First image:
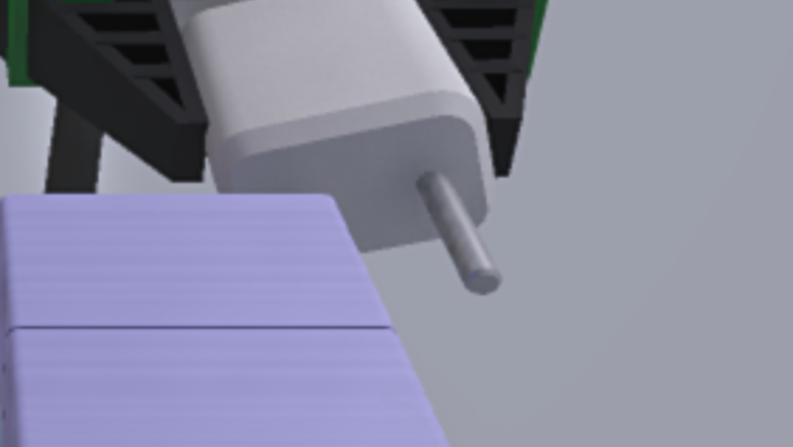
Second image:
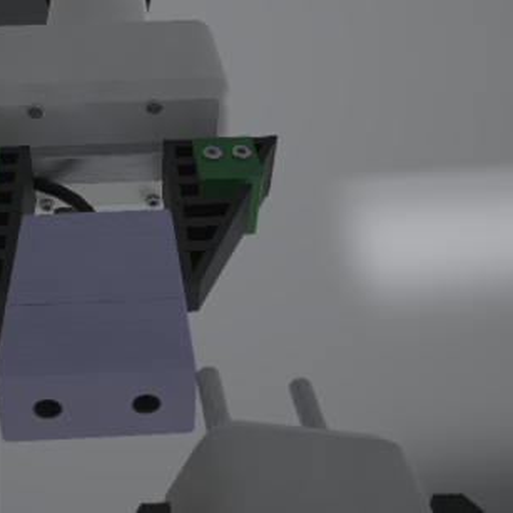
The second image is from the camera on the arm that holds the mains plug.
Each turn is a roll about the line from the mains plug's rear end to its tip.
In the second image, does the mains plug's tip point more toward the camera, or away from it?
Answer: Away

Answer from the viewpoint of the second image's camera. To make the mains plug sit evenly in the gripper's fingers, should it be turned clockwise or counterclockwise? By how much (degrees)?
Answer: Counterclockwise, 19°
